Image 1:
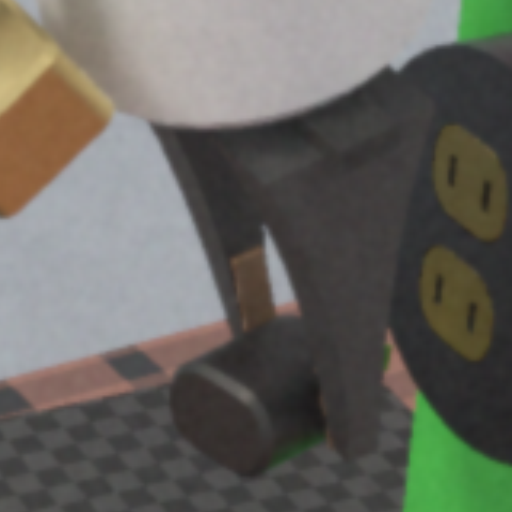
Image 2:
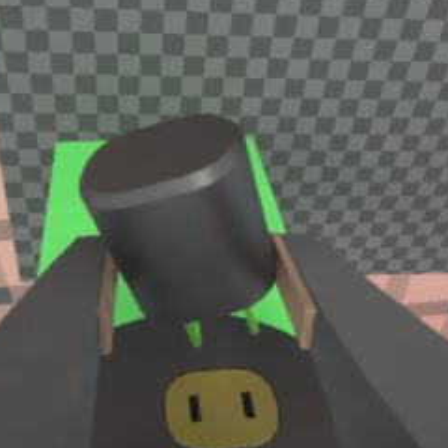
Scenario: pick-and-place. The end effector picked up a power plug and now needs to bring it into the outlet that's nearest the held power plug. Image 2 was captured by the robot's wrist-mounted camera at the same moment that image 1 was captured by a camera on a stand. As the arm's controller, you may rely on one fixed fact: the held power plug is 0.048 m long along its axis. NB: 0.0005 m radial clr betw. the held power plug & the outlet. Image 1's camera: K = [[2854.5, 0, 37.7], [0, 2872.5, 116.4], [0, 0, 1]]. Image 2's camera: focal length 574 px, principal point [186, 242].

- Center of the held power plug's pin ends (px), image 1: [366, 342]
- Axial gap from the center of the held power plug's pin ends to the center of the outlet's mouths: 0.0224 m
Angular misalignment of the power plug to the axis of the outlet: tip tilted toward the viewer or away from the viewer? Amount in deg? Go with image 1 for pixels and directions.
15° away
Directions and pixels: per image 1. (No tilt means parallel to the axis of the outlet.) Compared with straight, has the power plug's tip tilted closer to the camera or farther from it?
Farther from the camera.
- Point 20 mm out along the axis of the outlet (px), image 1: [377, 321]
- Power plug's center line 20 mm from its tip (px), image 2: [201, 267]
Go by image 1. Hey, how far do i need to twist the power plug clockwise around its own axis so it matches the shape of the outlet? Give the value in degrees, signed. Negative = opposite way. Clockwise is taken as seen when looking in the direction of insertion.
-3
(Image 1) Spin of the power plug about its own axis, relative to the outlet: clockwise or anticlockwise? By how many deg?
3° clockwise
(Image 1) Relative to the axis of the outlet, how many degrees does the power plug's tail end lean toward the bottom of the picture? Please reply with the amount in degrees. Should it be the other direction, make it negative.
10
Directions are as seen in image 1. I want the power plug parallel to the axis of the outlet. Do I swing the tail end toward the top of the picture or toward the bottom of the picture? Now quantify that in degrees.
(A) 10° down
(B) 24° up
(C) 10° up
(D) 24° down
C
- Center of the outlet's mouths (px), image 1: [454, 303]
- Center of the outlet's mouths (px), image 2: [221, 406]
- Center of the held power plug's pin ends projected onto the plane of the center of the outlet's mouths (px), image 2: [218, 389]
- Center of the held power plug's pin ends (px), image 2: [225, 329]
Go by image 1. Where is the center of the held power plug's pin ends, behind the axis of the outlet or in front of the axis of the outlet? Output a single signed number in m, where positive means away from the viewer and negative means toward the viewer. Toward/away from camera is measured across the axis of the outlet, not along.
0.0027
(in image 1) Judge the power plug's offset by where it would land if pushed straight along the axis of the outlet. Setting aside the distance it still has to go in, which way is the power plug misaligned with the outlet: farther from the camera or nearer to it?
Farther
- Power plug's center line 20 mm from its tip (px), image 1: [305, 374]
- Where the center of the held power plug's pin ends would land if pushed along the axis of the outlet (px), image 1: [452, 322]
